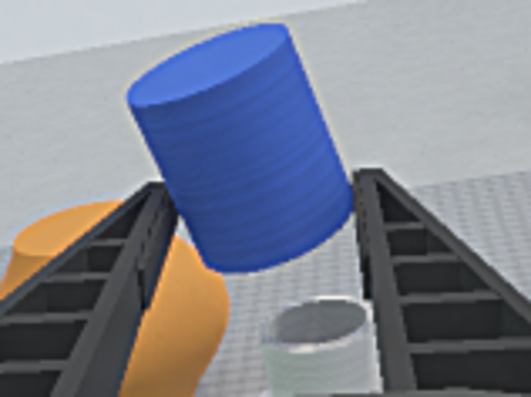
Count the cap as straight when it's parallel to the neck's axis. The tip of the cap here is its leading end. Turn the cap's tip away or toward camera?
toward
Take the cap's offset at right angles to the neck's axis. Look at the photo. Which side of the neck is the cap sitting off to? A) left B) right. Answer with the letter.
A
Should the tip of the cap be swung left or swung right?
It should be swung left.
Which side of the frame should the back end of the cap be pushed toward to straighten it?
Right
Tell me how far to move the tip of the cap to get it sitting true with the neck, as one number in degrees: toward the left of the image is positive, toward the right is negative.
11.7°
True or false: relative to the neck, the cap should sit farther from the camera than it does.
False
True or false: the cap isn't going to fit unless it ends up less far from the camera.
True
